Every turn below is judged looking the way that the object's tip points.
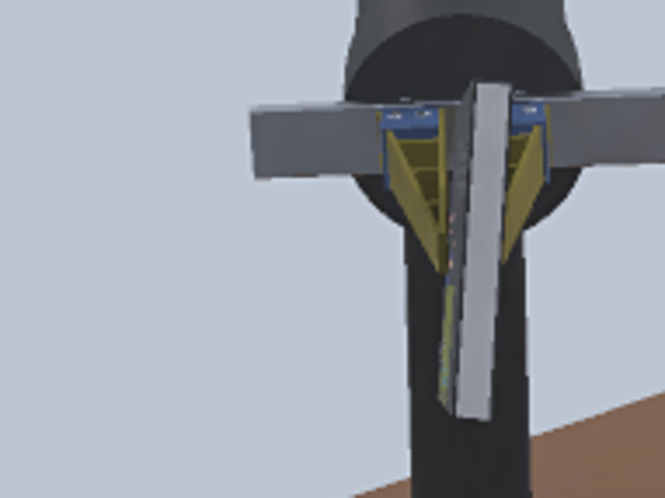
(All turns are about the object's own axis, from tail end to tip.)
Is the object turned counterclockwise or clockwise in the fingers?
counterclockwise
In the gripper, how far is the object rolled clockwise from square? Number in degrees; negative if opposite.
-7
